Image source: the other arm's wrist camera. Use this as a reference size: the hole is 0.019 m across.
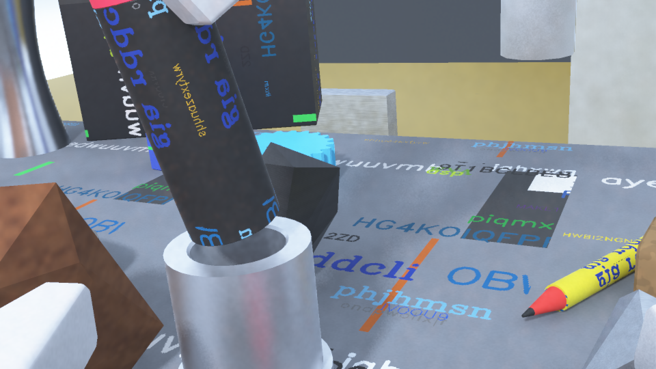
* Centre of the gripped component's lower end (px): (235, 221)
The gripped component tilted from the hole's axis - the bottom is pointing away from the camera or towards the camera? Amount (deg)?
Away, 4.3 deg
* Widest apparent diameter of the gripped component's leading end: 95 px
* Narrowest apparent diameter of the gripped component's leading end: 40 px
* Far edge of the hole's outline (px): (235, 225)
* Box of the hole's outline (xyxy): [189, 224, 285, 264]
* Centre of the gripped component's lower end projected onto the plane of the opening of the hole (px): (238, 243)
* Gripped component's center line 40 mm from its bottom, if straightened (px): (206, 10)
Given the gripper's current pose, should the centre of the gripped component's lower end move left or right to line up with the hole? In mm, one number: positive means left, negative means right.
0.1
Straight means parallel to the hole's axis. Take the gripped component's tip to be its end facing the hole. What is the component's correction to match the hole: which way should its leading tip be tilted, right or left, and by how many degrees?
Left, 11.9 degrees
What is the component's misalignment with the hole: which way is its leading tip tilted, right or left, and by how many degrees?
Right, 11.9 degrees
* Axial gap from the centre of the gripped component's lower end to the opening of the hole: 4.7 mm
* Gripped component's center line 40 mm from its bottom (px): (158, 22)
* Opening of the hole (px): (237, 243)
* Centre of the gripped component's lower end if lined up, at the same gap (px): (234, 221)
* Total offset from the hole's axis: 0.1 mm
